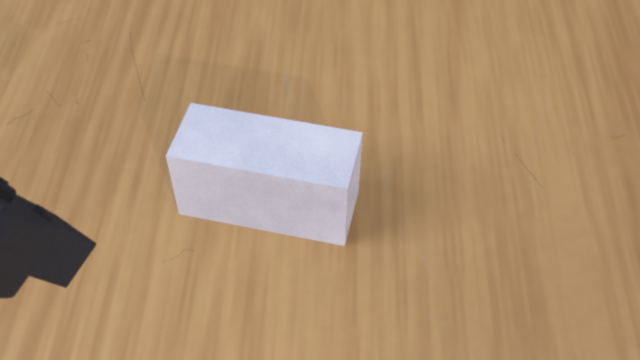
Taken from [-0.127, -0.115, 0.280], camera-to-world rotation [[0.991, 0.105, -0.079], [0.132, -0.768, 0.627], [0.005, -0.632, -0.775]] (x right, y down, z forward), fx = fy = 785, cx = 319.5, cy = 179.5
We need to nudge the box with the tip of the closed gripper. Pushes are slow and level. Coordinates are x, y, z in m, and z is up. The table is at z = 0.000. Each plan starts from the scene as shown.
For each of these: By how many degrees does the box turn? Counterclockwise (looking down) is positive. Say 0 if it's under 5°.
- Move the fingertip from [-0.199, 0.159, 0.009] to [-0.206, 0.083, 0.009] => 60
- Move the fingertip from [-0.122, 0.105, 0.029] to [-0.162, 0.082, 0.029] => -29
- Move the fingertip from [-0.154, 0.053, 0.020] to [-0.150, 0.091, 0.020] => 26
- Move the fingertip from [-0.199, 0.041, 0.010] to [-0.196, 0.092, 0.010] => -21
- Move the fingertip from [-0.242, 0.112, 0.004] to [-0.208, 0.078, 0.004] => 20
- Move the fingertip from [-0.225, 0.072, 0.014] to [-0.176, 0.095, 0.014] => -24
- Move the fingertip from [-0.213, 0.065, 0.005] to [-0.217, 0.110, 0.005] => -32
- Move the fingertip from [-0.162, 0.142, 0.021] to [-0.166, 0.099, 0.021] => -24
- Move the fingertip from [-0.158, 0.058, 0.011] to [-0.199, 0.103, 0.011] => -29
